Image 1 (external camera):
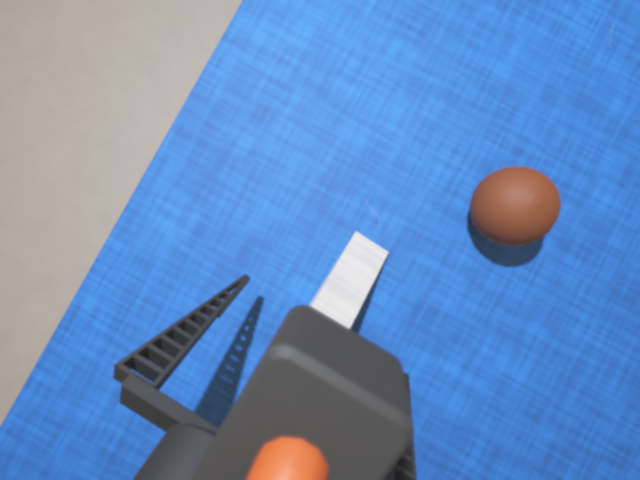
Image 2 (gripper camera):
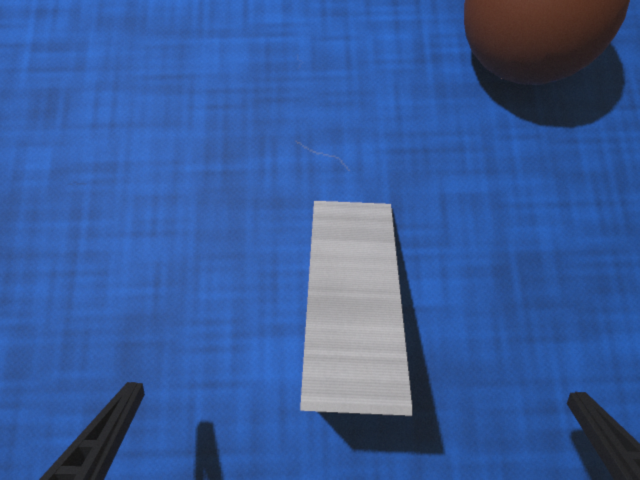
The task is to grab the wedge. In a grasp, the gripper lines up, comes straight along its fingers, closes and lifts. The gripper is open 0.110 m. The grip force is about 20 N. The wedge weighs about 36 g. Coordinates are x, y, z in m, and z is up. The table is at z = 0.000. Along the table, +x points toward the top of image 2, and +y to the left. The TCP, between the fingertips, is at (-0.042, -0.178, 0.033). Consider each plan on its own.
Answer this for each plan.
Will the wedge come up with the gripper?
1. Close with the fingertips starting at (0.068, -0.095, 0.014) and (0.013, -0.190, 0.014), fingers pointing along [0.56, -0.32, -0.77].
No.
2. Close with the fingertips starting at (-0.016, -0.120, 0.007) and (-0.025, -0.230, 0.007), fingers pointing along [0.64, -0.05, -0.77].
Yes.
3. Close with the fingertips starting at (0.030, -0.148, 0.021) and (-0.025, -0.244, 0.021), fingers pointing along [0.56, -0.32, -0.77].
No.
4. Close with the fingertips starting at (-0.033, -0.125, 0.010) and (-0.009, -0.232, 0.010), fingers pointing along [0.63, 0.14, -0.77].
Yes.
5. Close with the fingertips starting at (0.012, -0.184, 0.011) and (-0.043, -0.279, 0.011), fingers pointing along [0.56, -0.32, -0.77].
No.
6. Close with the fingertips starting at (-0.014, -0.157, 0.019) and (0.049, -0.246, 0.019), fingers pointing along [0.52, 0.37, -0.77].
No.
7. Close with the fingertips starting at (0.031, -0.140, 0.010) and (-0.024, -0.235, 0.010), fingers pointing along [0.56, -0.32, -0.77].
No.
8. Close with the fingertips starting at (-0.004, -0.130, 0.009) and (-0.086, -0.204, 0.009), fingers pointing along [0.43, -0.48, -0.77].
No.
